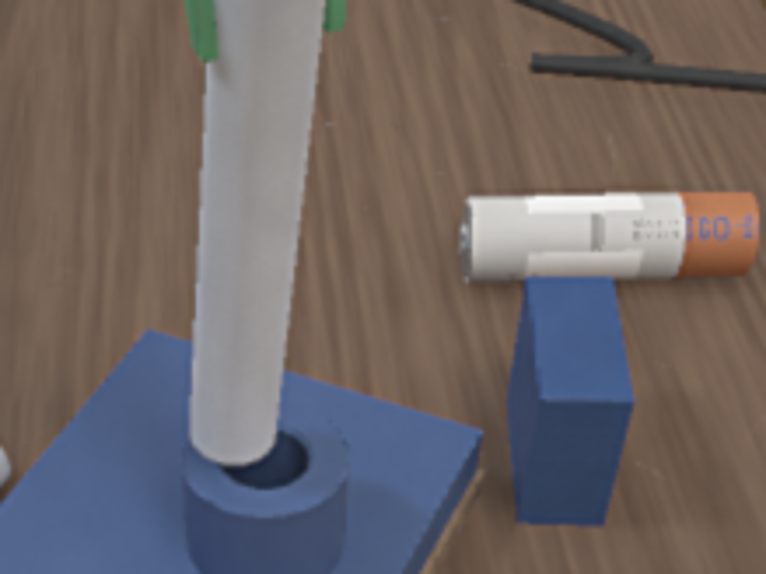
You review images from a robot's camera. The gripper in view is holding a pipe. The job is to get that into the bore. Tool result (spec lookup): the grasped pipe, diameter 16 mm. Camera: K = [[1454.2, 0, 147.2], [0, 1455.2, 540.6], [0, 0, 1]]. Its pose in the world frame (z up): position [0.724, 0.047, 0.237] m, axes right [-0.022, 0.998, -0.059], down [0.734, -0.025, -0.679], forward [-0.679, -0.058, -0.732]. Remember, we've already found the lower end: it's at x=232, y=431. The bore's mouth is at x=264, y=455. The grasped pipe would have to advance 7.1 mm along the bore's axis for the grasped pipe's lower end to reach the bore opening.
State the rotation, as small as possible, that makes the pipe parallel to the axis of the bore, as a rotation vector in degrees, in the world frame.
[4, -5, 0]
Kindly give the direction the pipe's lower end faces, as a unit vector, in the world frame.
[-0.08, -0.07, -0.99]
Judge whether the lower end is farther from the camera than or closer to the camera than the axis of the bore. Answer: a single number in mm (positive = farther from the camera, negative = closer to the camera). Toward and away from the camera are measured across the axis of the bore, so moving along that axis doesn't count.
-1
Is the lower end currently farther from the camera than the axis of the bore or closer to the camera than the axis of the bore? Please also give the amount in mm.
closer, 1 mm
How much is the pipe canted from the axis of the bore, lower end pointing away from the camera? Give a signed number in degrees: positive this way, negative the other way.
5
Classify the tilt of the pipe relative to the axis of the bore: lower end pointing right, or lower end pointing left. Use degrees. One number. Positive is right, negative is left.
-4
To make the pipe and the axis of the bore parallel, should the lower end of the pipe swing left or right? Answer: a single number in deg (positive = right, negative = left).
4
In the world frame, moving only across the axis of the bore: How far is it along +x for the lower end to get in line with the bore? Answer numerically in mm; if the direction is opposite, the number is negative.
-1
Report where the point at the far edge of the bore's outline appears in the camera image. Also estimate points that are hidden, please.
x=264, y=425
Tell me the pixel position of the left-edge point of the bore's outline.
x=221, y=455
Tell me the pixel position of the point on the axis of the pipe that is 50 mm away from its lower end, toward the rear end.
x=249, y=221
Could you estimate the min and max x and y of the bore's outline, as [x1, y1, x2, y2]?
[221, 425, 309, 486]
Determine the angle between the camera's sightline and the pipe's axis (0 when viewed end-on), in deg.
43°
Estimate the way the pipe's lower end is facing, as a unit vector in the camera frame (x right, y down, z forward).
[-0.01, 0.62, 0.79]
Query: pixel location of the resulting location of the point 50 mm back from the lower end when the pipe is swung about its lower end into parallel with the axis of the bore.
x=227, y=206
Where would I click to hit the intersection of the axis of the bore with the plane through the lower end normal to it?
x=264, y=427
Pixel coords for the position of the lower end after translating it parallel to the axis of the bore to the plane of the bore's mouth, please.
x=233, y=459
